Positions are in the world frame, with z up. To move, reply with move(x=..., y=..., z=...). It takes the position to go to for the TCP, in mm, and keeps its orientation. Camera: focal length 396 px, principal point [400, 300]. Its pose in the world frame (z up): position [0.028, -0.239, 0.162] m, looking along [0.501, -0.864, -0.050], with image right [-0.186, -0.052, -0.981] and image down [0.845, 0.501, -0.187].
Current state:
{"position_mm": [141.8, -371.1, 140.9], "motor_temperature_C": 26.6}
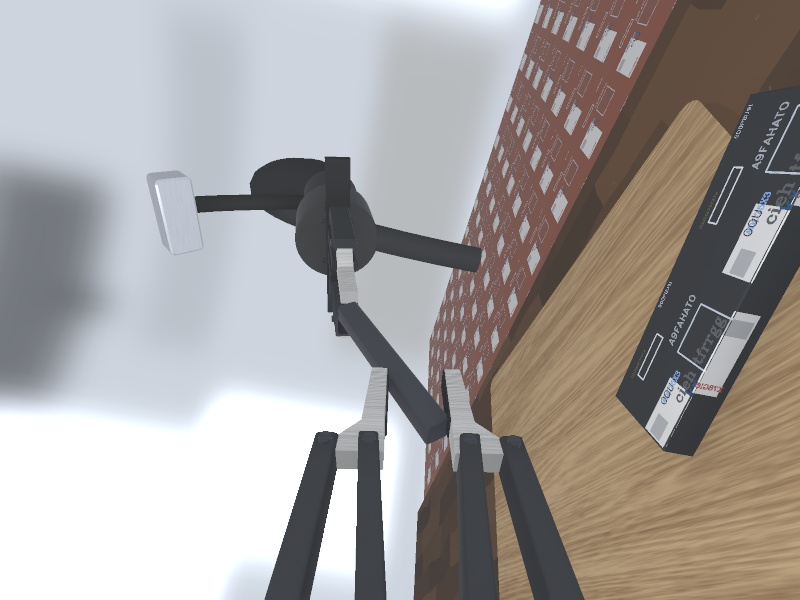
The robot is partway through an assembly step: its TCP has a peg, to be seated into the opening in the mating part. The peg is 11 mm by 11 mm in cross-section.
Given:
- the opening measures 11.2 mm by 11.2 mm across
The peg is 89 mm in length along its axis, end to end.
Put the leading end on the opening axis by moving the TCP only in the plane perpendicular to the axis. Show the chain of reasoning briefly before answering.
Now at [141.8, -371.1, 140.9]
Move by [11.3, -0.5, -1.8]
x: 141.8 + 11.3 = 153.1
y: -371.1 - 0.5 = -371.6
z: 140.9 - 1.8 = 139.1
Answer: move(x=153.1, y=-371.6, z=139.1)
